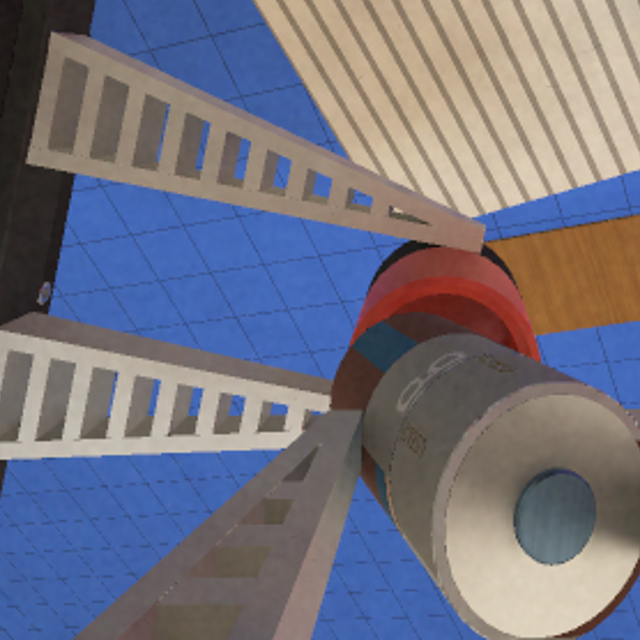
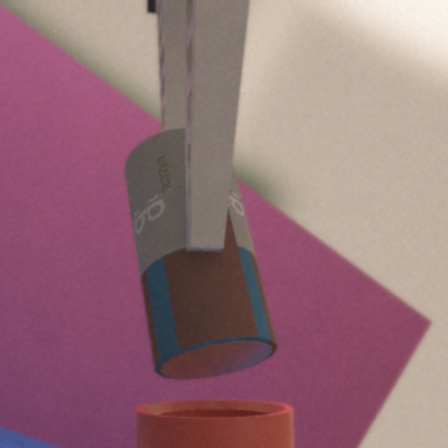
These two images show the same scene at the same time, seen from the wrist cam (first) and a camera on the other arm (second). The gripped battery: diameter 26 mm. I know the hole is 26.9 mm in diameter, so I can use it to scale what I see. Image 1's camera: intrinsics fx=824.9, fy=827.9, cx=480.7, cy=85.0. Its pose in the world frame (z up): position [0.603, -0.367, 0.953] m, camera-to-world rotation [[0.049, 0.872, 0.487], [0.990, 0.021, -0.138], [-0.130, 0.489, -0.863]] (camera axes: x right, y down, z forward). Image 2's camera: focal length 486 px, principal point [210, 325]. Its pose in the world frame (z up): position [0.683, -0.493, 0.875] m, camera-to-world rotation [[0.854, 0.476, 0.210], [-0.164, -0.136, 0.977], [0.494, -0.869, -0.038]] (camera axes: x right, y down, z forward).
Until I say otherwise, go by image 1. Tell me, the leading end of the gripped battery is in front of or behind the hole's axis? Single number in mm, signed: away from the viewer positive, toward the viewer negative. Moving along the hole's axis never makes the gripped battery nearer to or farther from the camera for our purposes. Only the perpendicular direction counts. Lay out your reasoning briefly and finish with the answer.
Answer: Image 1: tip at [410, 395], hole at [443, 375]
Image 2: tip at [216, 361], hole at [214, 407]
Let g be the gap along the axis, d the offset away from image 1's camera, and s the offset to the right in image 1
s ≈ -5.2 mm
In image 1 it looks 3.0 mm out along the axis: 0.34 g + 0.94 d + 0.05 s = 3.0
In image 2 it looks 9.4 mm out along the axis: 0.99 g + 0.02 d + 0.12 s = 9.4
Solving: g = 10.1 mm, d = -0.2 mm
Final answer: -0.2
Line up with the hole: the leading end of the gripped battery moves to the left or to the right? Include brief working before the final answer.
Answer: Tip at [410, 395], hole at [443, 375]
Gap along the axis ≈ 10.1 mm
Pushed straight in, it lands at [413, 372]
Its miss has a component of 30.3 px to the left
Scale that way ≈ 5.86 px/mm
Offset = 30.3 / 5.86 = 5.2 mm
Final answer: Right
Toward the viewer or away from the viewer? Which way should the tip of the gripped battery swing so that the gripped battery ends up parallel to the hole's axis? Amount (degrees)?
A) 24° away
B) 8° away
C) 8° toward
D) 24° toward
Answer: C
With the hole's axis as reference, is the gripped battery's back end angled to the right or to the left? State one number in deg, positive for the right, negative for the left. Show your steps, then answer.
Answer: Tip at [410, 395]
50 mm back along its center line: [552, 513]
If it were straight, that would be at [390, 595]
The difference has a component of 159.7 px to the right
At about 9.97 px/mm, that's 159.7 / 9.97 = 16.0 mm
Its back end leans asin(16.0 / 50) = 19° that way, so its tip points to the left
Final answer: 19
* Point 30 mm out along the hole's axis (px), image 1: [443, 456]
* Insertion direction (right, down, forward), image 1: [-0.05, -0.01, 1.00]
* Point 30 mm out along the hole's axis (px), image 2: [213, 270]
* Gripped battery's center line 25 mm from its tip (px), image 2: [195, 256]
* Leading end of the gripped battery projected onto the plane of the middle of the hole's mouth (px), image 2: [216, 410]
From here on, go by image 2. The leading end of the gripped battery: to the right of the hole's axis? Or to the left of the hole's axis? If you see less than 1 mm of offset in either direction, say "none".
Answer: none
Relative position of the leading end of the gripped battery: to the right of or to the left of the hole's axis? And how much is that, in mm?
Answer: 0.6 mm right
